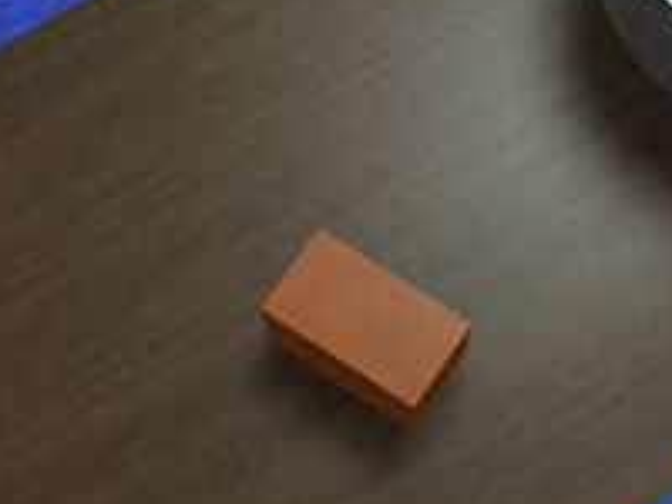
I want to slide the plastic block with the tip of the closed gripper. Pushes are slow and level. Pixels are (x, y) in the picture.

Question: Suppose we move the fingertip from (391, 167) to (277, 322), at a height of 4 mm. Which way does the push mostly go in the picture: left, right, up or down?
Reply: down

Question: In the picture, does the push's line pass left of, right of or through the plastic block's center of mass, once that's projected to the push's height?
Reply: Left of it

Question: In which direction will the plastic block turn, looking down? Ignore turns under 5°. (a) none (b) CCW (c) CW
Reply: b
